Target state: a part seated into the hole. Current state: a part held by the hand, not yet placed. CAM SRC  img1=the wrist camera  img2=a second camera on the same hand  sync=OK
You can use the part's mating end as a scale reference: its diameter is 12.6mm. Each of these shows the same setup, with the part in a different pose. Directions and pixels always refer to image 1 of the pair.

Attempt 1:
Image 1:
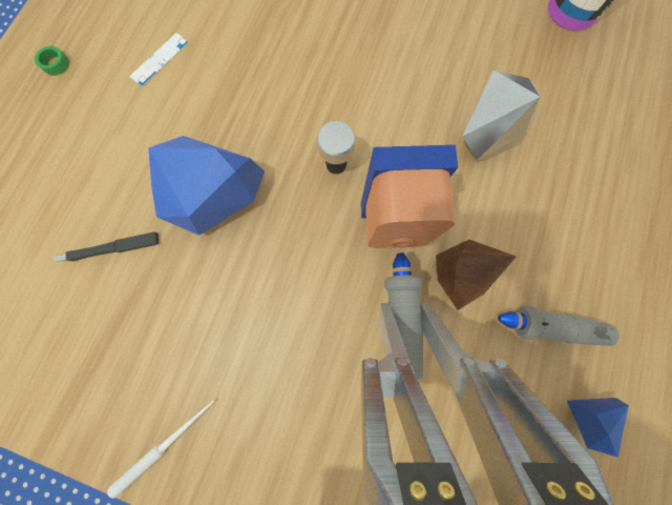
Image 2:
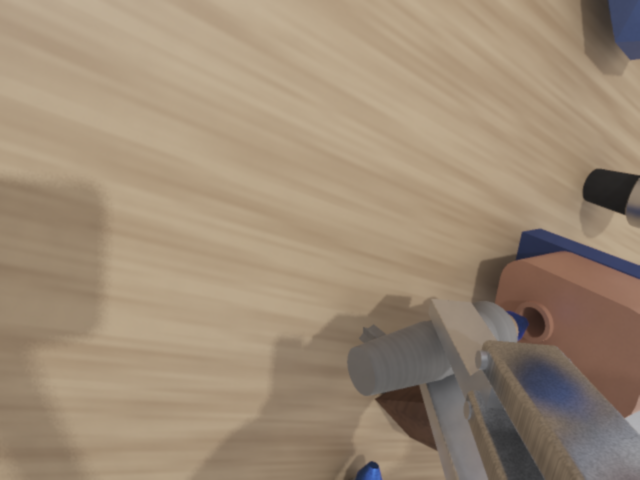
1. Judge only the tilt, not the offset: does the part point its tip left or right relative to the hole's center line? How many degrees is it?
0 degrees

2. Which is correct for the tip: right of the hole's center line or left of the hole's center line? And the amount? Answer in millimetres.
left, 1.6 mm

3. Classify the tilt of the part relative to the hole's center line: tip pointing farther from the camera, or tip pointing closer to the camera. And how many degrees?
0 degrees

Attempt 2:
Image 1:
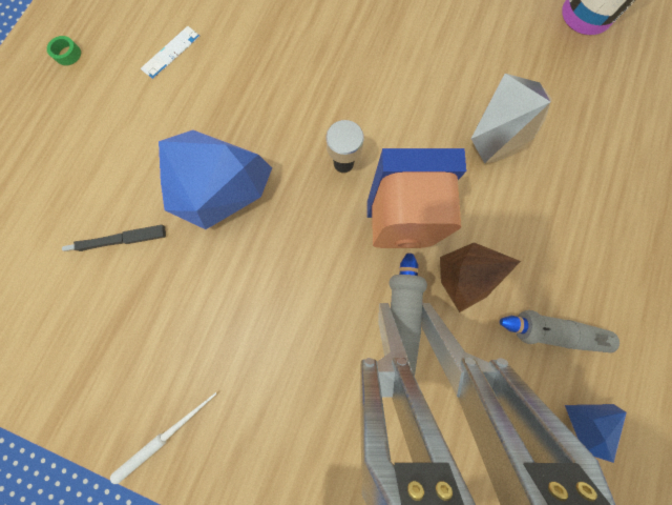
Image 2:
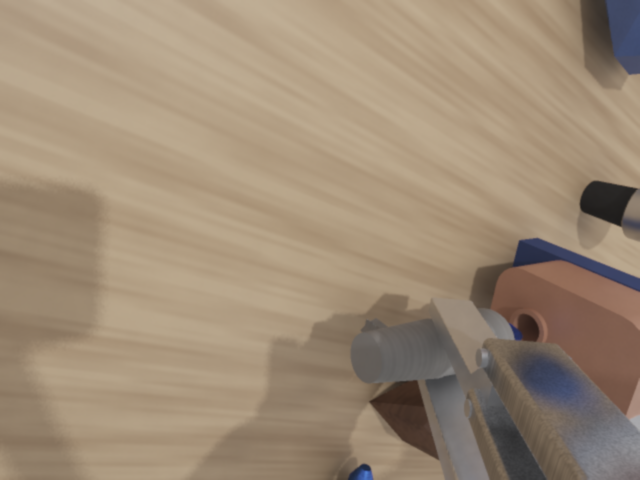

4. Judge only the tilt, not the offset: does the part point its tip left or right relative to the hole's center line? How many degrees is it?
right, 6 degrees

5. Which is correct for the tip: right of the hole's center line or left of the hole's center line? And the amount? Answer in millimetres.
right, 1.6 mm

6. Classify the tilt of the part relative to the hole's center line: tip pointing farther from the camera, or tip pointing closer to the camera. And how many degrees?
farther, 4 degrees

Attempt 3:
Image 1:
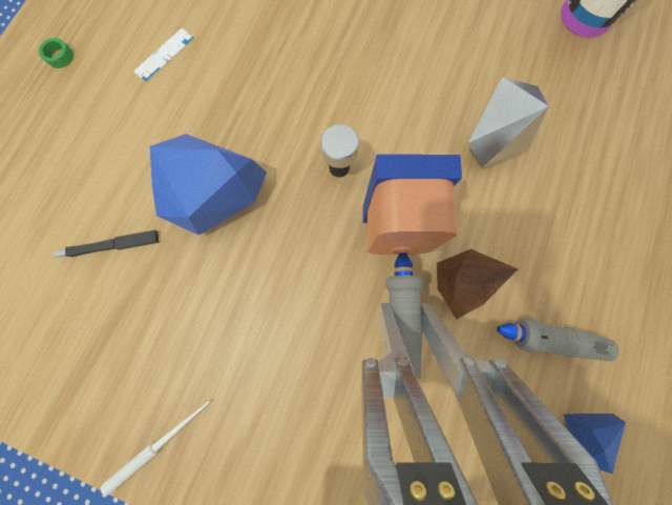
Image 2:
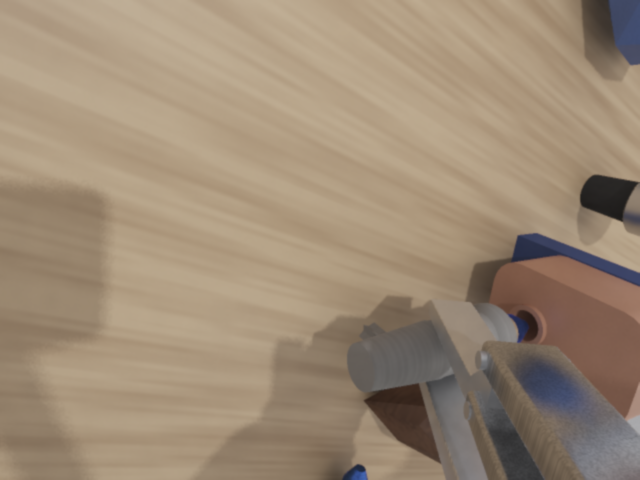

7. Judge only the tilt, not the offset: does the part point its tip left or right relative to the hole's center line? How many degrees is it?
0 degrees

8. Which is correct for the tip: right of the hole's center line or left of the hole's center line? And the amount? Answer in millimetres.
0.0 mm

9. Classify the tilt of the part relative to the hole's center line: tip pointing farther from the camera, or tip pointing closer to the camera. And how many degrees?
0 degrees

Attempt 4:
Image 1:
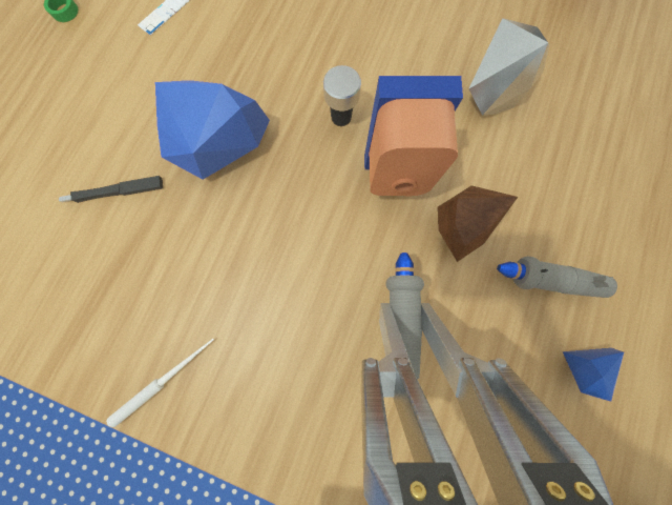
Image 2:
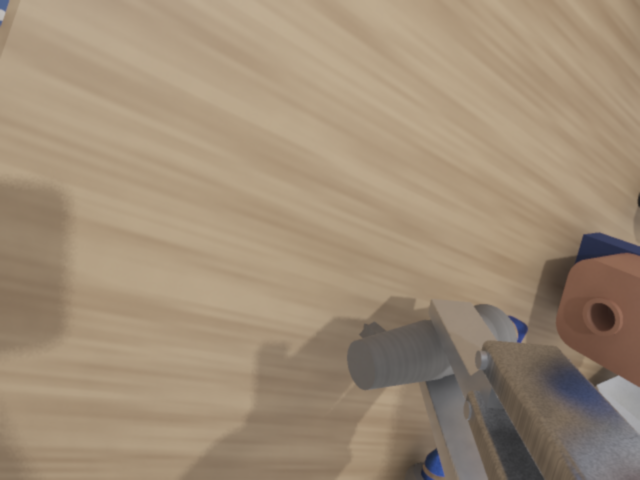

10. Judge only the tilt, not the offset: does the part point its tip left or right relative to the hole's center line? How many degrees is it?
right, 1 degree

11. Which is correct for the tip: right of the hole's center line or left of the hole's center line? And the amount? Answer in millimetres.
left, 2.0 mm

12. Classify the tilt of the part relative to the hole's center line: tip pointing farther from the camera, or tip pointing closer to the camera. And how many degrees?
0 degrees

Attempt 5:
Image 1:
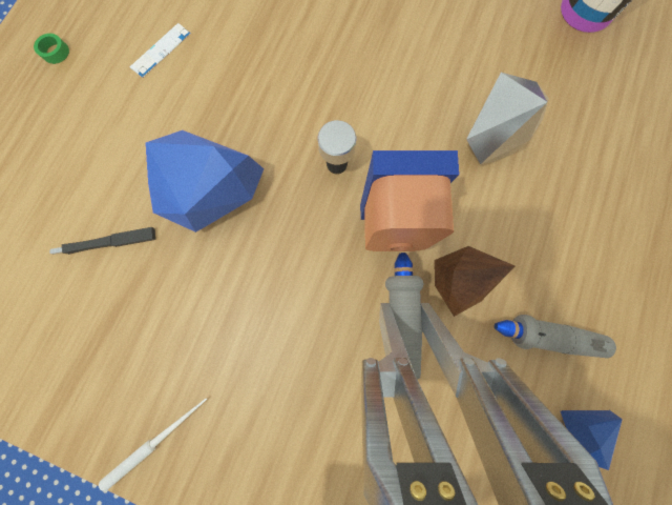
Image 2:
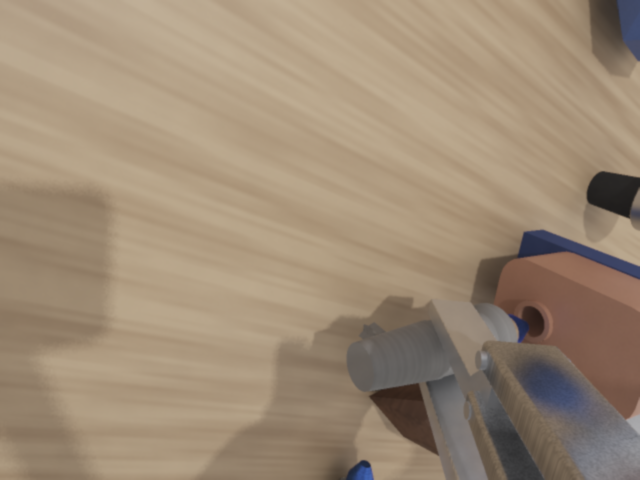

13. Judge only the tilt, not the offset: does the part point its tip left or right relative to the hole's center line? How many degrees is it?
0 degrees

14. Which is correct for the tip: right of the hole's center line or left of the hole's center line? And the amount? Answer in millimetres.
right, 1.9 mm

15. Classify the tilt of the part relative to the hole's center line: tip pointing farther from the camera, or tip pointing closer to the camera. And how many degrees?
0 degrees
